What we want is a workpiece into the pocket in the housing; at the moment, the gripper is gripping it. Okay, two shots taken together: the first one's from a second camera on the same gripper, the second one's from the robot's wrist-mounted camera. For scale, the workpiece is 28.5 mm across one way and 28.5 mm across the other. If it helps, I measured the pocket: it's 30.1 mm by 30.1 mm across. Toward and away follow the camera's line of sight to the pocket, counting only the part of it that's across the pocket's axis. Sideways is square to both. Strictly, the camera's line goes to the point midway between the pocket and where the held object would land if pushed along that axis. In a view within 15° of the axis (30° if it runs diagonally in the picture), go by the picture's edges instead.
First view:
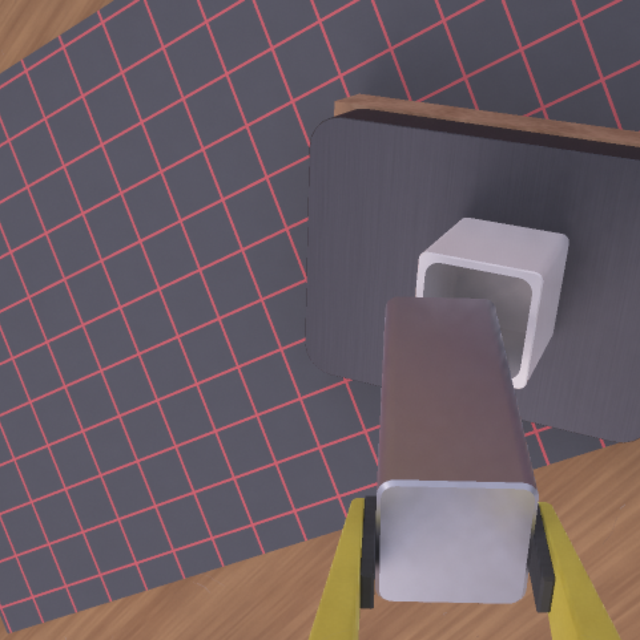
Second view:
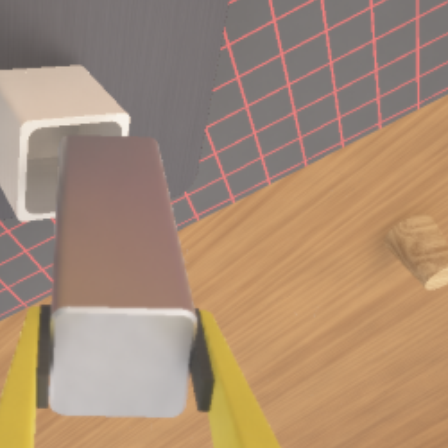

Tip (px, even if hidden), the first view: (438, 345)
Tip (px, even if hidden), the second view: (106, 179)
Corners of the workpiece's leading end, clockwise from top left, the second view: (61, 136), (156, 138), (149, 219), (60, 217)
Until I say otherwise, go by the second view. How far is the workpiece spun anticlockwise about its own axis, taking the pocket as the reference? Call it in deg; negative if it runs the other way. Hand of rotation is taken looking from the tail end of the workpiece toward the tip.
+2.4
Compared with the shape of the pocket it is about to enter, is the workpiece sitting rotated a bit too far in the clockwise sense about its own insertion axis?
No
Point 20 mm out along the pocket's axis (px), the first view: (451, 349)
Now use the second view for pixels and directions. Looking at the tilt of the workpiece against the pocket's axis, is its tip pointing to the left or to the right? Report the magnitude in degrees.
15.0° right
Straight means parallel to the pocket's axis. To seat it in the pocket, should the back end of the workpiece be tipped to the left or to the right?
right
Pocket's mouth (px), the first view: (472, 322)
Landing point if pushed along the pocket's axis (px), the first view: (452, 328)
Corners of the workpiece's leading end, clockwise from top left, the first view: (388, 298), (493, 300), (484, 391), (386, 388)
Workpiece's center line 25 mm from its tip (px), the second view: (110, 223)
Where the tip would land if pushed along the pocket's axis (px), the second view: (90, 158)
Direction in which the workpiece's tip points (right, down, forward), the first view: [0.01, -0.50, 0.86]
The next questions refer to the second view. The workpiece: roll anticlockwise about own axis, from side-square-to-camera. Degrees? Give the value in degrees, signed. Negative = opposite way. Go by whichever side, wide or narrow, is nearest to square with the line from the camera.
-6.6
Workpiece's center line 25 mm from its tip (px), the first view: (442, 392)
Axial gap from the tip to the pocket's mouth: 13 mm
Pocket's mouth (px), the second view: (73, 168)
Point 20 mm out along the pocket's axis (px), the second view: (96, 201)
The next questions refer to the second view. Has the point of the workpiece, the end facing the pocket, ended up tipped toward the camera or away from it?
Away from it
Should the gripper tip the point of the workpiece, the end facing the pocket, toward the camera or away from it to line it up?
Toward the camera
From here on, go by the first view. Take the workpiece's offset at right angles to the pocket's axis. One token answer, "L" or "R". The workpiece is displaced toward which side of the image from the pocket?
L
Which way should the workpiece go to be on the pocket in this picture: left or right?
right
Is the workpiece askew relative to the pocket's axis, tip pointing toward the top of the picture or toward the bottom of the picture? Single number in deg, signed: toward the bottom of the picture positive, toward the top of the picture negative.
-3.5
